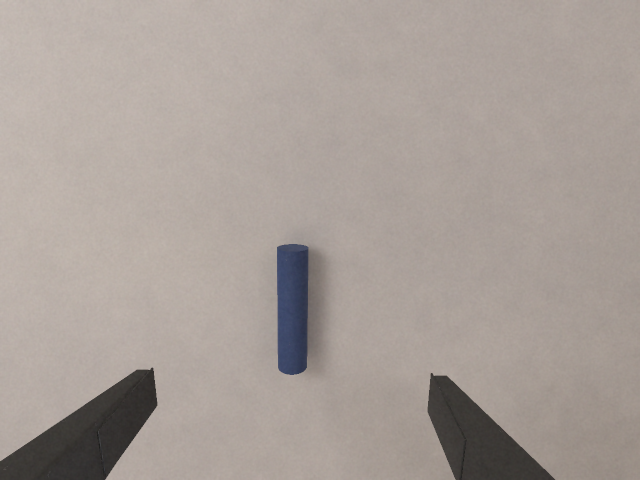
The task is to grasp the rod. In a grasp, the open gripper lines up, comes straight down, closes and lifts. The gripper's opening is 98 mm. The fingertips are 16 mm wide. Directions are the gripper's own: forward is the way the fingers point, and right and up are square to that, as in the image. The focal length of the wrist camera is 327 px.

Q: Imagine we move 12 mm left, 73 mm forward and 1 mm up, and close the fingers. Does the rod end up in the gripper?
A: Yes

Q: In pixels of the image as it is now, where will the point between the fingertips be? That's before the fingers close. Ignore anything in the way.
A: [283, 303]
